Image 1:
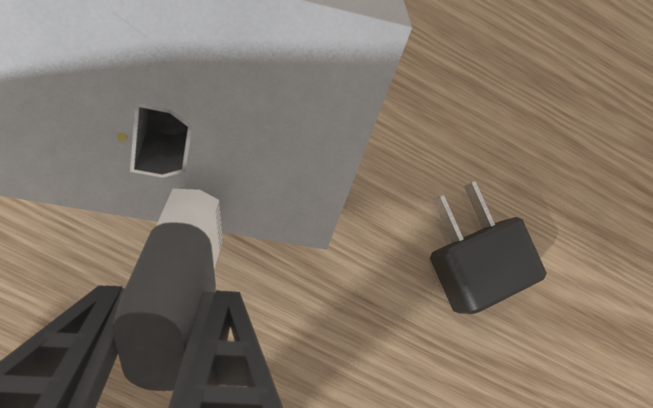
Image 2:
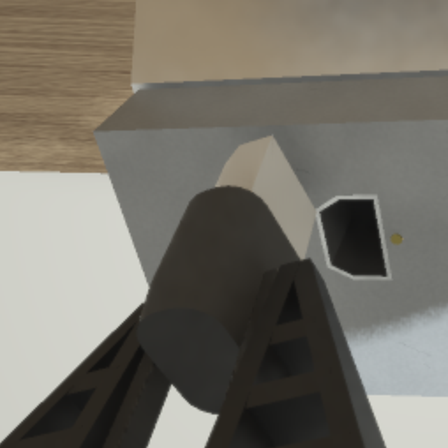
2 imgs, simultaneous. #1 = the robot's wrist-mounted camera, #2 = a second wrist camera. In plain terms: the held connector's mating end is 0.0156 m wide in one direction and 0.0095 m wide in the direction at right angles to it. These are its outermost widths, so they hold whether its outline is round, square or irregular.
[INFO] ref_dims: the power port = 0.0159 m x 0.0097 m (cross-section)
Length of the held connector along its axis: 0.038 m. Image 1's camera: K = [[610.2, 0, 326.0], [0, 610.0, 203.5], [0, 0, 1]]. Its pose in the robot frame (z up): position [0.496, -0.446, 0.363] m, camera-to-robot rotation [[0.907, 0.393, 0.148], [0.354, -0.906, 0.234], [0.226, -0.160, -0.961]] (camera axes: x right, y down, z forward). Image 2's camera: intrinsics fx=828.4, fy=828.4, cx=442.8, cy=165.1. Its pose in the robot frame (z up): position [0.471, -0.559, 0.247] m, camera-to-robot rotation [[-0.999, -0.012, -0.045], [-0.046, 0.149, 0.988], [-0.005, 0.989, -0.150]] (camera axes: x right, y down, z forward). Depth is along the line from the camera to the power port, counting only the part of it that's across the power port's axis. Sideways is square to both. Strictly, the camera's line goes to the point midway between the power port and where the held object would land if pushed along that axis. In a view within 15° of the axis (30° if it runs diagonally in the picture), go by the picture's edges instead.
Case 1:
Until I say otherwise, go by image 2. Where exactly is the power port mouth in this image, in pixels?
(352, 238)

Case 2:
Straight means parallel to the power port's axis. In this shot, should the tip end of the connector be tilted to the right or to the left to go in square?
It should be tilted to the right.

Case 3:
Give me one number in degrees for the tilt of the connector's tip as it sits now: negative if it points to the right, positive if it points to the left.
+8°

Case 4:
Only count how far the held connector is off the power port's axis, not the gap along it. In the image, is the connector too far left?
Yes

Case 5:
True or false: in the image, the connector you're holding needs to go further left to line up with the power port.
False

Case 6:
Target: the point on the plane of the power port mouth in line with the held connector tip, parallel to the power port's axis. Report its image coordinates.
(278, 166)

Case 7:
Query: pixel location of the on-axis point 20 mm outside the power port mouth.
(320, 316)

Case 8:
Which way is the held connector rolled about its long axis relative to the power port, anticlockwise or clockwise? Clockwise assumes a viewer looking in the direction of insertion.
Anticlockwise

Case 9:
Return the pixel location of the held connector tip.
(268, 181)

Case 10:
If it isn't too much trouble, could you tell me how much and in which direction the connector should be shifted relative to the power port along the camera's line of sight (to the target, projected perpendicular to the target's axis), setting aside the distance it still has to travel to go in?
6.5 mm away from the camera

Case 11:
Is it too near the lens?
Yes

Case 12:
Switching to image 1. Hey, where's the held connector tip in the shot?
(199, 219)

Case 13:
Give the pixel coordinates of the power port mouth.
(160, 144)

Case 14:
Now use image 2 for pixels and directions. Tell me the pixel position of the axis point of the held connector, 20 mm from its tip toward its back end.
(238, 266)

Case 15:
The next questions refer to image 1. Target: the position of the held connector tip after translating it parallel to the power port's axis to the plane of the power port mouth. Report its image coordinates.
(201, 204)
